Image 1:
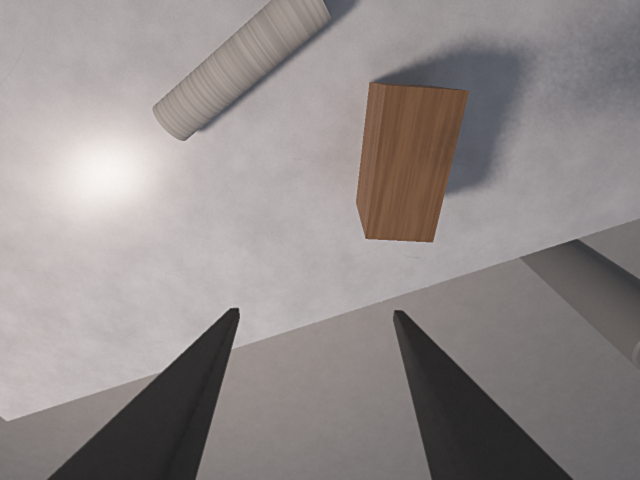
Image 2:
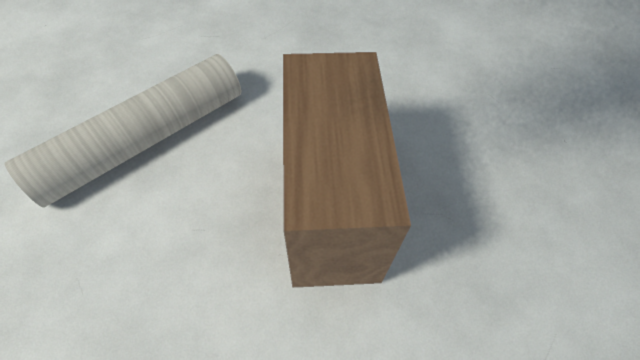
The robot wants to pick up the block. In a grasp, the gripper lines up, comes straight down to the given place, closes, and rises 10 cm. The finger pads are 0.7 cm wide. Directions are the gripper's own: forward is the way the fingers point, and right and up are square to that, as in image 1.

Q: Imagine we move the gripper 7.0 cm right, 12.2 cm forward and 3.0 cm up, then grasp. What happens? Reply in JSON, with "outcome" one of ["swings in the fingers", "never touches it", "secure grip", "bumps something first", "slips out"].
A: {"outcome": "never touches it"}
